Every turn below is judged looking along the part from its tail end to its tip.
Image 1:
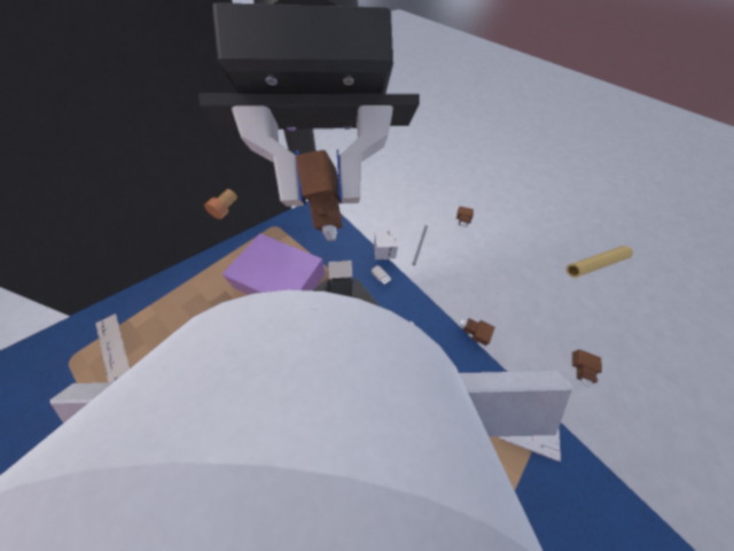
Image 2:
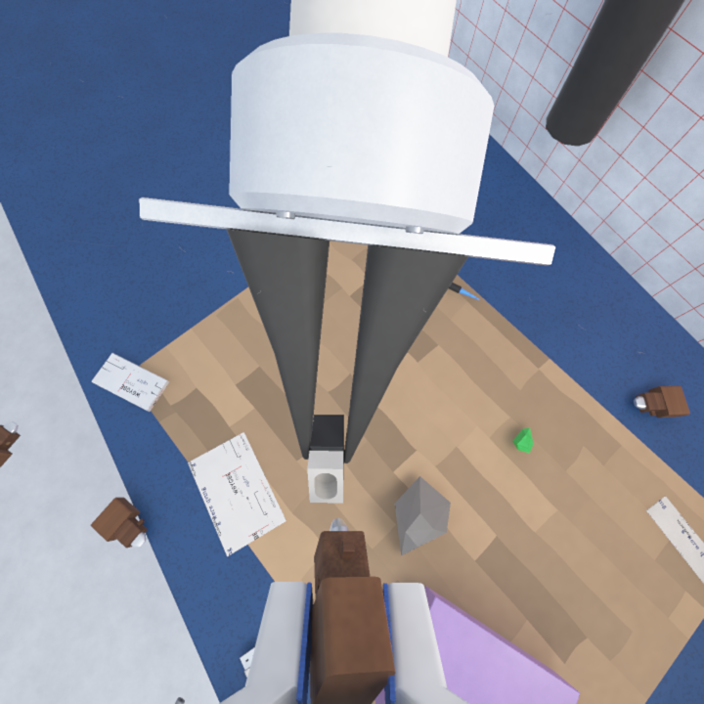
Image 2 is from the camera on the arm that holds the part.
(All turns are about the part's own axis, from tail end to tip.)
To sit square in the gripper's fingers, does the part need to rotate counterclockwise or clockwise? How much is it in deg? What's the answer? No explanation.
11° counterclockwise
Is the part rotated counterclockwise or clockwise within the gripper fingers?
clockwise
